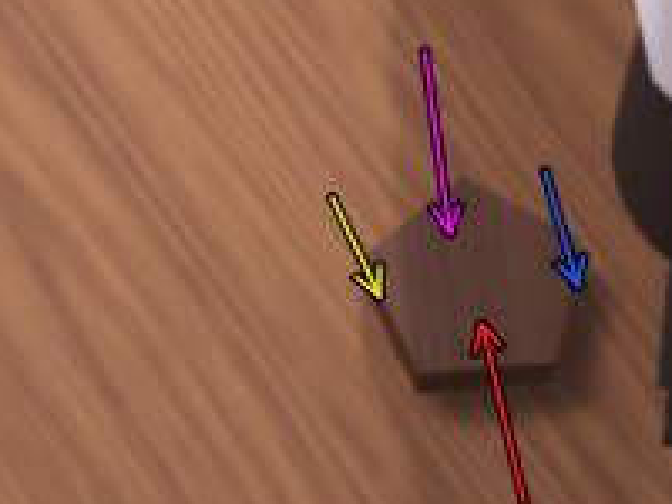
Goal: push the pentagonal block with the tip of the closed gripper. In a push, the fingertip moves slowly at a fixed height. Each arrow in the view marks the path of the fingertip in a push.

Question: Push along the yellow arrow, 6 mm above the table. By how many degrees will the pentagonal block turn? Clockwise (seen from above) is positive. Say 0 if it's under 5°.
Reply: -27
